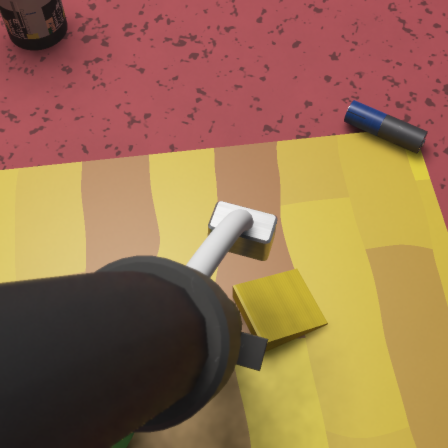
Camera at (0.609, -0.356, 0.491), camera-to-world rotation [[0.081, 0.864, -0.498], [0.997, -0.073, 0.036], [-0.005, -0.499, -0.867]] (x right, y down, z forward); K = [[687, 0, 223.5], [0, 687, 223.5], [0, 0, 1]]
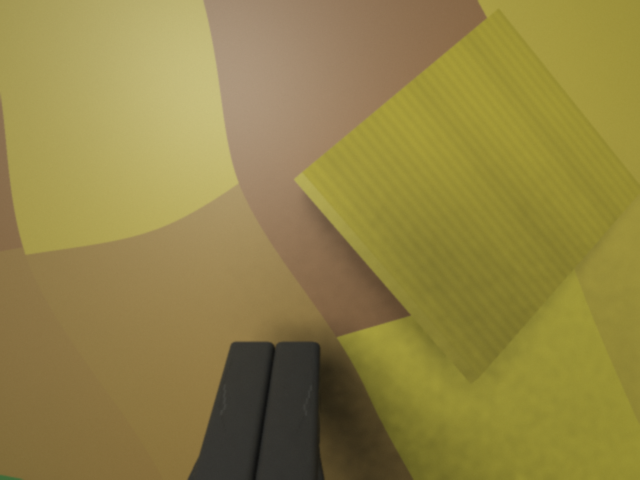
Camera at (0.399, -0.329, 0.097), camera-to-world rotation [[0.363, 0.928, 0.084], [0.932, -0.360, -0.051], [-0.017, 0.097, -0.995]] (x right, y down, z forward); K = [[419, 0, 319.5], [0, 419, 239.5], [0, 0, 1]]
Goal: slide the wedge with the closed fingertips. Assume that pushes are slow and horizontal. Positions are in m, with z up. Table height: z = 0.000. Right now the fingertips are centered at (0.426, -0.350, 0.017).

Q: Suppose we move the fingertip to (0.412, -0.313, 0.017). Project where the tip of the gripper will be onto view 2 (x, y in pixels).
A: (431, 234)

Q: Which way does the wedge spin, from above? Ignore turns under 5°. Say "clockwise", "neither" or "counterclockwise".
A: neither
